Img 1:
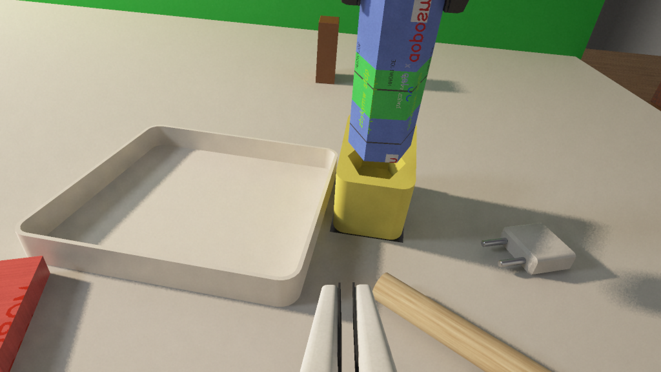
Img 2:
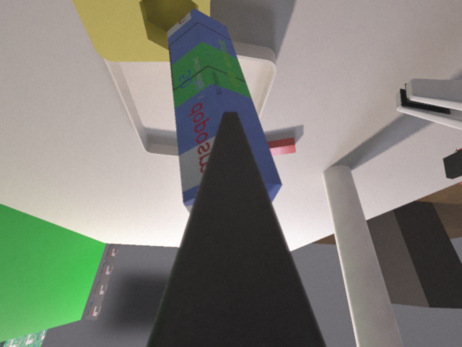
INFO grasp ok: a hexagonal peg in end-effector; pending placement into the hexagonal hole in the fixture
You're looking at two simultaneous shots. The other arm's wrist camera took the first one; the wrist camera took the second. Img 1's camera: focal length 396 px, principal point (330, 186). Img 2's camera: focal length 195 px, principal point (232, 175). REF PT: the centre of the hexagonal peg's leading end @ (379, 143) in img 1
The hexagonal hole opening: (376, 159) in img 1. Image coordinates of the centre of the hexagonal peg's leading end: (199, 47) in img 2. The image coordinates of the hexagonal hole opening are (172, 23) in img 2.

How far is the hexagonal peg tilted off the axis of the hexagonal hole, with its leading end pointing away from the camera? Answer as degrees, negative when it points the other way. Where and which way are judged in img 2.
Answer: 0
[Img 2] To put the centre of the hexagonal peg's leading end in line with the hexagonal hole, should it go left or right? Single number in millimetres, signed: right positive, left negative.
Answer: -13
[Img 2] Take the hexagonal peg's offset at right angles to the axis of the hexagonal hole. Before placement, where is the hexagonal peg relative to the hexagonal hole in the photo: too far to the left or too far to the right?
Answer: It's too far to the right.
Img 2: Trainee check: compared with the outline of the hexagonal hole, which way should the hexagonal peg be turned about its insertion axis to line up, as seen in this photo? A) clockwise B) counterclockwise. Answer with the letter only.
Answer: A
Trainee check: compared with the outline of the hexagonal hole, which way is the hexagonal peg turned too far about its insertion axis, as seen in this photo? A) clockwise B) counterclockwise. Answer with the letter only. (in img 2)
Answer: B
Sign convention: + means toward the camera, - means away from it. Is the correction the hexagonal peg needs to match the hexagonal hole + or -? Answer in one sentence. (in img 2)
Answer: The correction is +.
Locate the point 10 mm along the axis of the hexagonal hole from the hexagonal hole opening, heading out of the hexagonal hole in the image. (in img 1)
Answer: (378, 147)
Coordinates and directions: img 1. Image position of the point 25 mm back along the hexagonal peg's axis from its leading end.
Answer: (385, 106)
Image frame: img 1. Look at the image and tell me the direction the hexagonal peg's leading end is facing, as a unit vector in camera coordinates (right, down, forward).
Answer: [-0.03, 0.69, 0.72]
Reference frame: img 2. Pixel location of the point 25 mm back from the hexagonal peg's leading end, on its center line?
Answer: (205, 75)
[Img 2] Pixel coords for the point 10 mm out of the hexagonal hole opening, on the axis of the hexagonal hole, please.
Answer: (173, 32)
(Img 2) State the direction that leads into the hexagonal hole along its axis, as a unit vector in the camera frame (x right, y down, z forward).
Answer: [-0.20, -0.87, 0.45]
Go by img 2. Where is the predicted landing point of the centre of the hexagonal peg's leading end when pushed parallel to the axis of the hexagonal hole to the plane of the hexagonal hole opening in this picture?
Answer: (194, 24)
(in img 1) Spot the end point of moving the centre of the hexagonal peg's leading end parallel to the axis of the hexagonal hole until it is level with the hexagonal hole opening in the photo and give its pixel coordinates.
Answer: (374, 174)
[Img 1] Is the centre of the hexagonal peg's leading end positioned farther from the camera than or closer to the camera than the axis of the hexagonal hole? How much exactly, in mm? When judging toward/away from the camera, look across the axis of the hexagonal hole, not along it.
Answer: 13 mm closer
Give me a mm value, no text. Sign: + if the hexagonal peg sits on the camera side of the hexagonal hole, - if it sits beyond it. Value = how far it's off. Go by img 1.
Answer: 13
